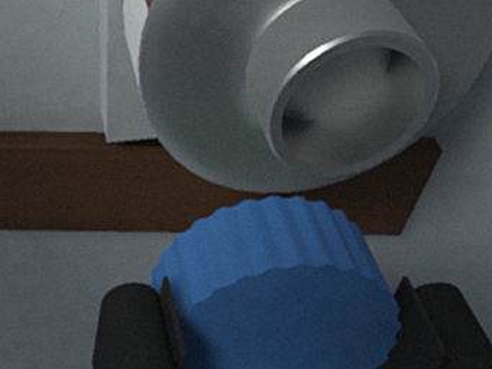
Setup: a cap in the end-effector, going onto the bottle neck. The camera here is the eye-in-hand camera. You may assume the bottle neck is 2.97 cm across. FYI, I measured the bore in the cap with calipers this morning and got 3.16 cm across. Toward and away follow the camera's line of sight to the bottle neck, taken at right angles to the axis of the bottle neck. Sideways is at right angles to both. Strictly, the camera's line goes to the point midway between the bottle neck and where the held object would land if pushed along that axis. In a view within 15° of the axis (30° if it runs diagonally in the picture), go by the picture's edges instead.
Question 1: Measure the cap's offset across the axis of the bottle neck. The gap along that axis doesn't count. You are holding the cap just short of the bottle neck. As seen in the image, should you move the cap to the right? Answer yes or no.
Yes
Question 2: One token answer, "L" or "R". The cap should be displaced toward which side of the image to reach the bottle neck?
R
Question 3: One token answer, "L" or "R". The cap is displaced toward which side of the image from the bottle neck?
L
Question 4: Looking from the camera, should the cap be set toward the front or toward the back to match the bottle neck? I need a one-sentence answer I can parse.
It should be set toward the front.
